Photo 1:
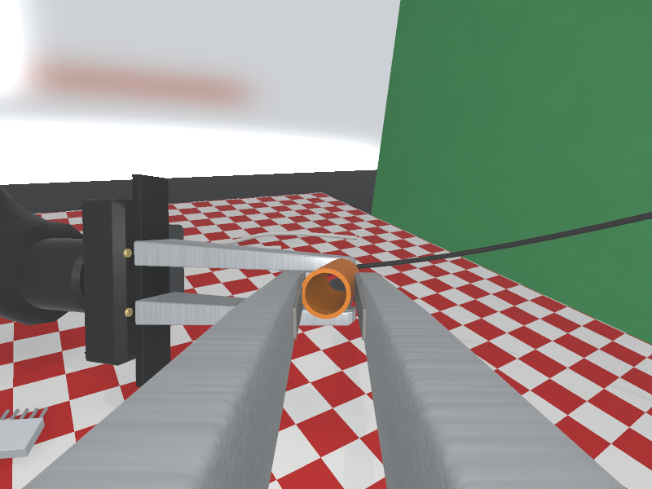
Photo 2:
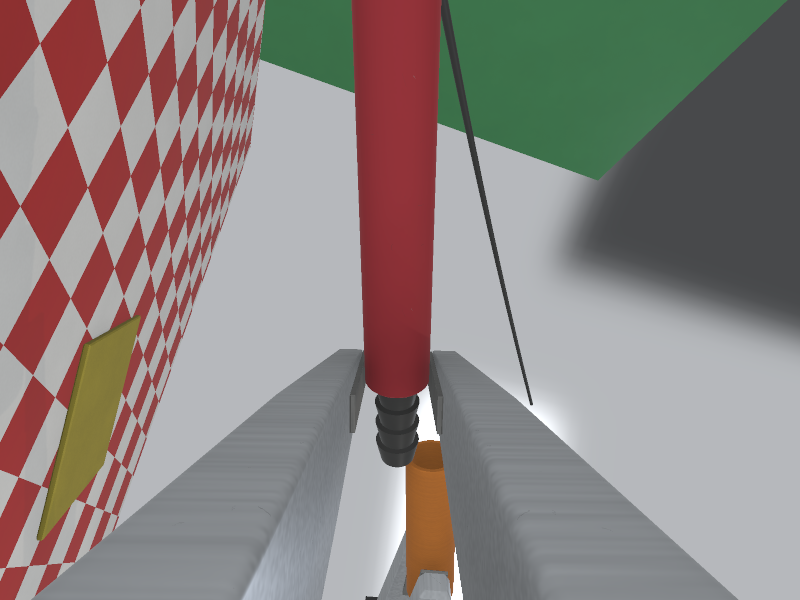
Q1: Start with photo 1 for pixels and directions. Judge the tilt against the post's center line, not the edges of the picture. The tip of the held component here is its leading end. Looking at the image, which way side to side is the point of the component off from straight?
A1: Right

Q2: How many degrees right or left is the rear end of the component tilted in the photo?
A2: 7.1° left.

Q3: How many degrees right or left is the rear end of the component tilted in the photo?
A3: 7.1° left.

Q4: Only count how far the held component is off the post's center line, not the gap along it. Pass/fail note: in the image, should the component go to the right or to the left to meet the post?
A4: To the left

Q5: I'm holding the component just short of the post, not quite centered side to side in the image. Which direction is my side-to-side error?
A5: Rightward.

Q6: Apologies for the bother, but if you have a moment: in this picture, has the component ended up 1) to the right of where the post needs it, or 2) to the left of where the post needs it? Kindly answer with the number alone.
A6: 1

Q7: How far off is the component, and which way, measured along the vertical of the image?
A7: 10 mm toward the top

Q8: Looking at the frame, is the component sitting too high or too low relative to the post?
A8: Too high
